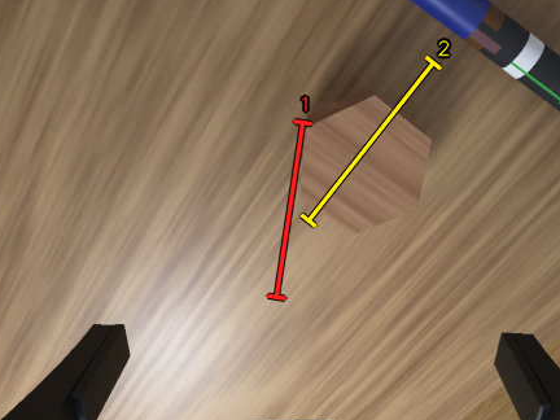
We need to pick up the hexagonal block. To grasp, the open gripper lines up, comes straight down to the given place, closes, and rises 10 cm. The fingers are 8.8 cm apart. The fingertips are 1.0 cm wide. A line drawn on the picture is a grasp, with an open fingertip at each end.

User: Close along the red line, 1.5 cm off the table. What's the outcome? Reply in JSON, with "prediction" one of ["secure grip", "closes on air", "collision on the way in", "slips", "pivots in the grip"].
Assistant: {"prediction": "collision on the way in"}
